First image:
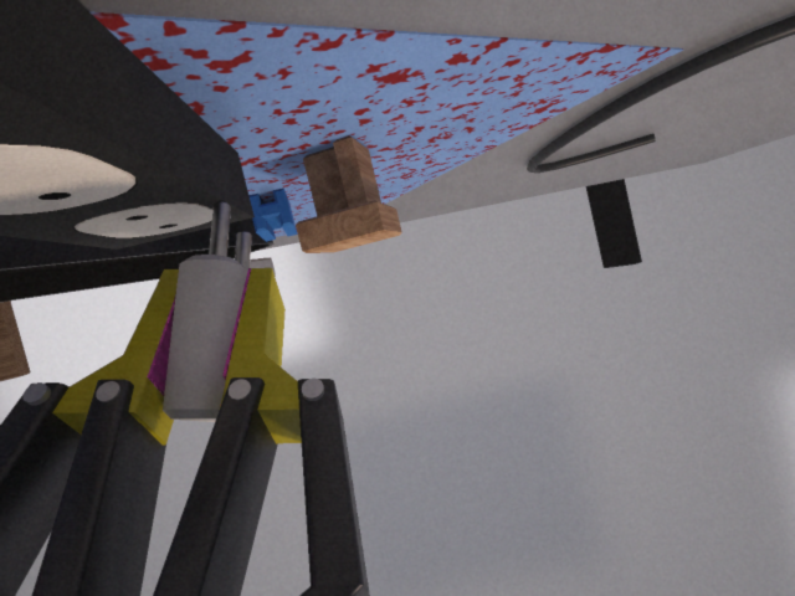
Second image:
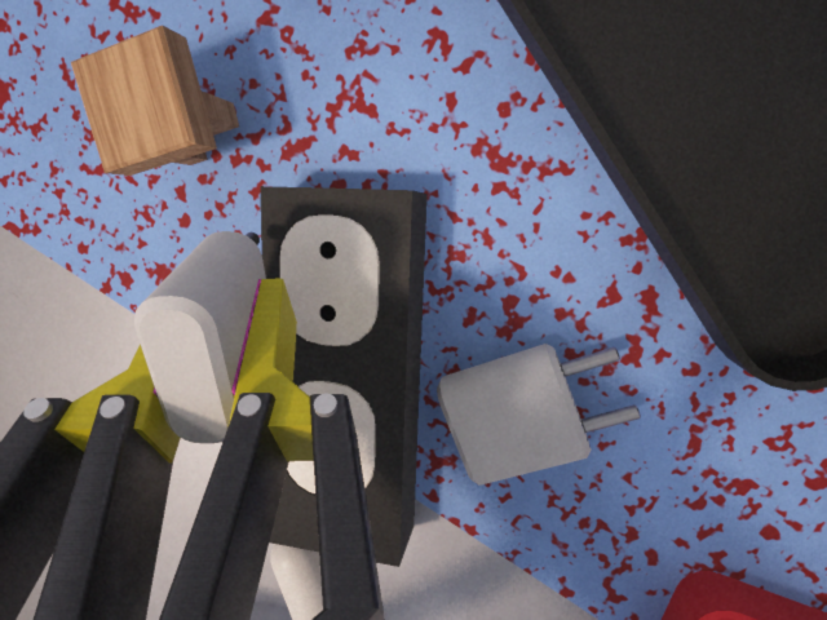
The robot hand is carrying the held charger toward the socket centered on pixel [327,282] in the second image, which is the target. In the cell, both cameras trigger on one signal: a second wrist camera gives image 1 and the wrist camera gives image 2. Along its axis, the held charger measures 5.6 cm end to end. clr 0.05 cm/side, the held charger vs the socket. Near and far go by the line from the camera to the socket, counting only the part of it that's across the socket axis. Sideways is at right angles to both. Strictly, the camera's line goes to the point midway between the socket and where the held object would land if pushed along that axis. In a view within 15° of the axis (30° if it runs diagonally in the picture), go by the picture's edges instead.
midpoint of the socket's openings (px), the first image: [153, 222]
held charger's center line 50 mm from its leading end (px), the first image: [219, 398]
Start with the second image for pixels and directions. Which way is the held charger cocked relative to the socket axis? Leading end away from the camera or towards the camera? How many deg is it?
away, 8°
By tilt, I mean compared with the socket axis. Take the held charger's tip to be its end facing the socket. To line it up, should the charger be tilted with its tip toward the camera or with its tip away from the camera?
Tilt it 8° with its tip toward the camera.
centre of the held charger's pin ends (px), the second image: [258, 268]
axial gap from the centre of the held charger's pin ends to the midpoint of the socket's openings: 3.8 mm
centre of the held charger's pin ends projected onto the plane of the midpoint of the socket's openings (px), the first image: [230, 207]
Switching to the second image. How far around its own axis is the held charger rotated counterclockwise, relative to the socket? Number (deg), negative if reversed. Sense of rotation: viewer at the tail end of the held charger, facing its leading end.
1
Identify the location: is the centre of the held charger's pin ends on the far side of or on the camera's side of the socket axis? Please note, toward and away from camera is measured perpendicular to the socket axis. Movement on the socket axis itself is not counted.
far side
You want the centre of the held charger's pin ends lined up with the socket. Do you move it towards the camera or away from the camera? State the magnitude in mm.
towards, 18.9 mm
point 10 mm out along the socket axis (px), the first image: [163, 257]
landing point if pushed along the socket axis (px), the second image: [264, 267]
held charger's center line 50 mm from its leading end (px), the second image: [196, 365]
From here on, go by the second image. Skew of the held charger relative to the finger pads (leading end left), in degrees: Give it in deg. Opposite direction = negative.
0
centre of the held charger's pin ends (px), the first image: [234, 220]
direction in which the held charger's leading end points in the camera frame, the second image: [-0.01, -0.49, 0.87]
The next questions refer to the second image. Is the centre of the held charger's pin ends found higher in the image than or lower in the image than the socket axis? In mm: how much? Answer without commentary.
higher, 9.0 mm
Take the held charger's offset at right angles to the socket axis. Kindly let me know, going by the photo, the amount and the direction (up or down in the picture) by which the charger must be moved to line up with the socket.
Down, 9.0 mm
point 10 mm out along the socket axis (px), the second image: [314, 286]
